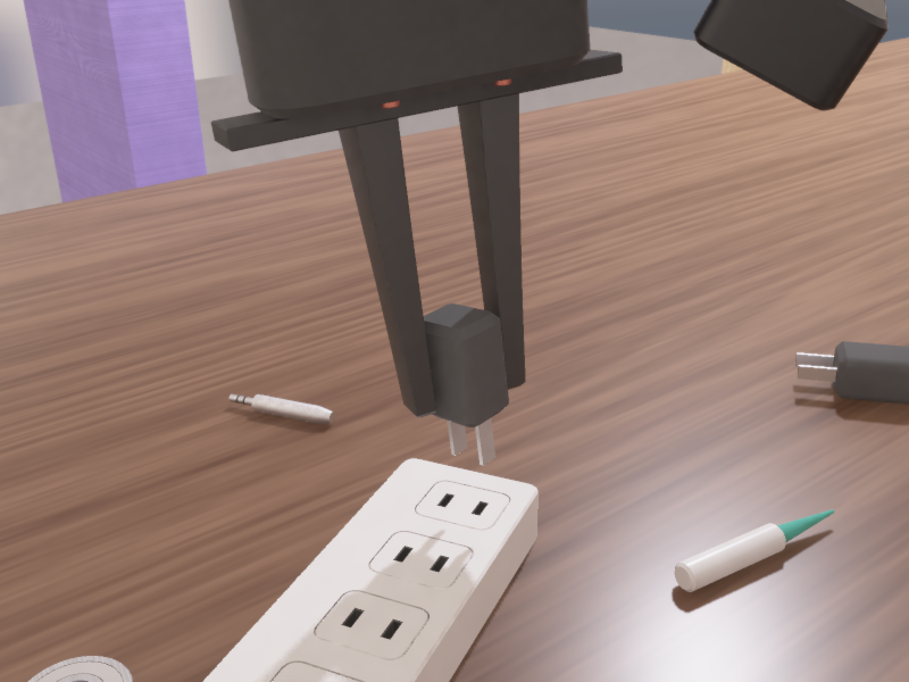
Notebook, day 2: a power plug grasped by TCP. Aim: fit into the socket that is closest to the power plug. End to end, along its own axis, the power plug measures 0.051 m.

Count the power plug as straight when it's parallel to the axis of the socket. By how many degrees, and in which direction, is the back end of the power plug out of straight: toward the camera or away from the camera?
2°, away from the camera
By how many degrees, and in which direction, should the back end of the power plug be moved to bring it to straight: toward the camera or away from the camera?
2°, toward the camera
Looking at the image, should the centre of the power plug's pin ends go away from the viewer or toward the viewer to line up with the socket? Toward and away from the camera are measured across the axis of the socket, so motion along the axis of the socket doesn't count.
away
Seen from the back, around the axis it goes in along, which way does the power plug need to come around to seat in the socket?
Counterclockwise
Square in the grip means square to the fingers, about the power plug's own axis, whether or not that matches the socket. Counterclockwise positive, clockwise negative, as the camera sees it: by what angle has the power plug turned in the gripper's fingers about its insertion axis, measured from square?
22°
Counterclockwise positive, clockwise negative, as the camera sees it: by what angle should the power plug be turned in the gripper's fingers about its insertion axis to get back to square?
-22°
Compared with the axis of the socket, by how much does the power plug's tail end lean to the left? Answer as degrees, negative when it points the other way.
6
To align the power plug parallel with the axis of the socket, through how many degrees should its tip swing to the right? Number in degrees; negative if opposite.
-6
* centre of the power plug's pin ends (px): (473, 456)
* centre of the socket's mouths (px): (462, 504)
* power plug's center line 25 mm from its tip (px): (464, 389)
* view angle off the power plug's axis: 61°
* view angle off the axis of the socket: 56°
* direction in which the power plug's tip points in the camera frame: [0.12, 0.91, 0.39]
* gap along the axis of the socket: 20 mm
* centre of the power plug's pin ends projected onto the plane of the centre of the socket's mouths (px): (474, 506)
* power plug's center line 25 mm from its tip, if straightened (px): (472, 390)
